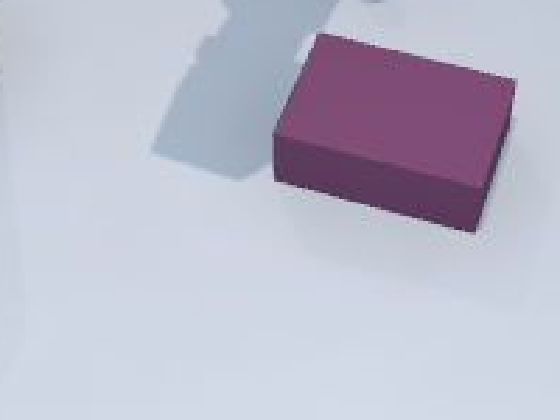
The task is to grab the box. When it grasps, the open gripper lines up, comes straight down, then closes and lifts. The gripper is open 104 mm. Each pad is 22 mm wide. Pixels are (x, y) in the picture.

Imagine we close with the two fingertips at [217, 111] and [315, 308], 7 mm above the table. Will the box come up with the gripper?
No
